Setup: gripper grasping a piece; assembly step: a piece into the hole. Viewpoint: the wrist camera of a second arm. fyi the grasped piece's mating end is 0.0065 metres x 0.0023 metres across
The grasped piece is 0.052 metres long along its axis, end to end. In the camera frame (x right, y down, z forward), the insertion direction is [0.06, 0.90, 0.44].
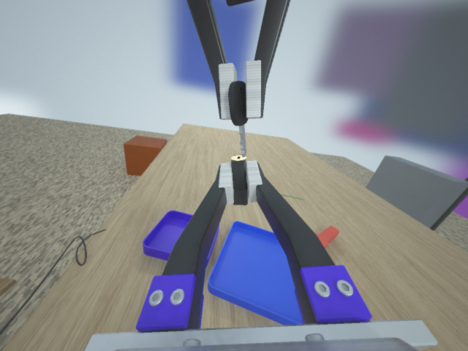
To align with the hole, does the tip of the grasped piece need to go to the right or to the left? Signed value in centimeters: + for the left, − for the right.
+0.42
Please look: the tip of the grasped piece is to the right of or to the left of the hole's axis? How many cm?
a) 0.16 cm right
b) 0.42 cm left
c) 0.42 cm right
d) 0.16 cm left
c
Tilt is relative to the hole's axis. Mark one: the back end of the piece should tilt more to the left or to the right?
right
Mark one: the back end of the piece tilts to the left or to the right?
left
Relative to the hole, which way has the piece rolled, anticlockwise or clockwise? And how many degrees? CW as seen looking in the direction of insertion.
Can't tell exactly from this view: somewhere between 49° clockwise and 8° anticlockwise. A closer look or another angle would help.
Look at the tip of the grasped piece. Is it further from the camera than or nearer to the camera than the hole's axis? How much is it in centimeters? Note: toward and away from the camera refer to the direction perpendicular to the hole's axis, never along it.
Unclear from this view: probably between 0.90 cm nearer and 0.20 cm further. I'd look again from closer, or from another side.
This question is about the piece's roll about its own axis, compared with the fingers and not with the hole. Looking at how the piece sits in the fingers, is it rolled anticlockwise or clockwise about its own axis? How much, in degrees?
Unclear from this view: probably between 50° clockwise and 7° anticlockwise. A closer look or another angle would help.
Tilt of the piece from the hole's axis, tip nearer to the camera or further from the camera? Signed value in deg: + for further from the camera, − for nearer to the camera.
0
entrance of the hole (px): (238, 157)
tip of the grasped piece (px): (243, 156)
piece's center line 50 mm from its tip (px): (238, 85)
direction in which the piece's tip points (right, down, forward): [0.10, 0.90, 0.43]
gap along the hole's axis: 0.27 cm
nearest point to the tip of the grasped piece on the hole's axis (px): (238, 154)
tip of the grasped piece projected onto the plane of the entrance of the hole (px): (243, 160)
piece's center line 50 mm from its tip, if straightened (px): (241, 84)
